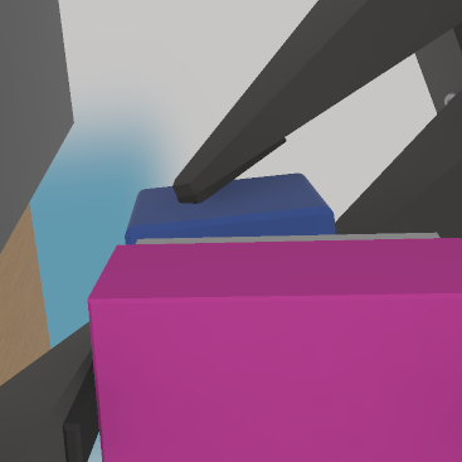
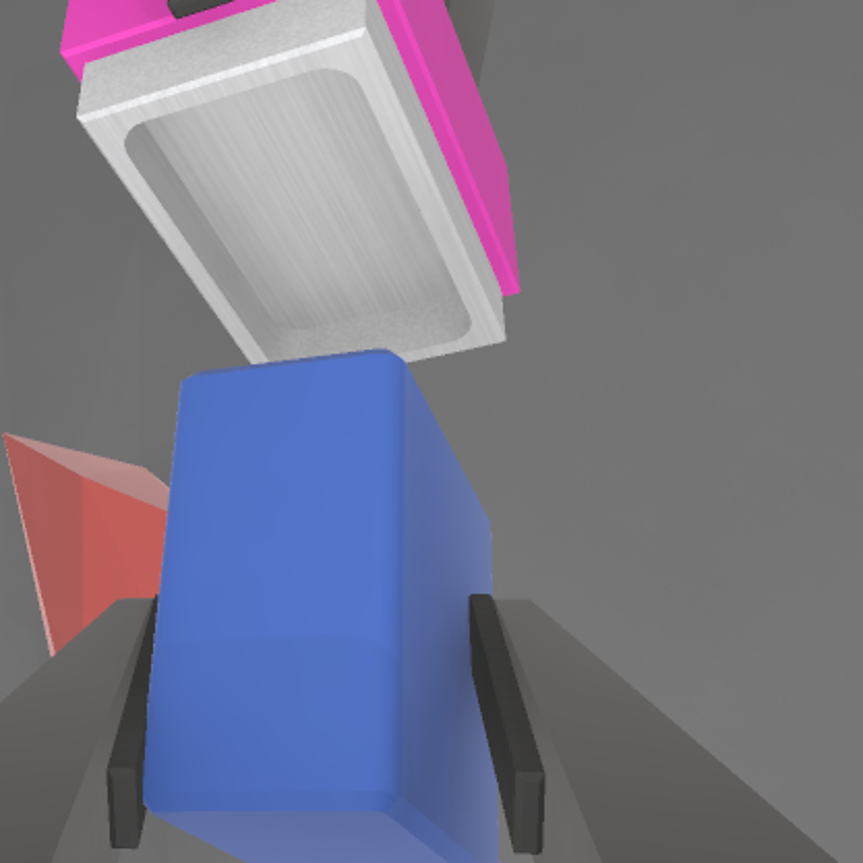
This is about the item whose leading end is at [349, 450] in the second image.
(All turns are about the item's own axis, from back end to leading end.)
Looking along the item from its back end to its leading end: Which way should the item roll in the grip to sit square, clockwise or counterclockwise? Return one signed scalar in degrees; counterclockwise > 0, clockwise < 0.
-17.6
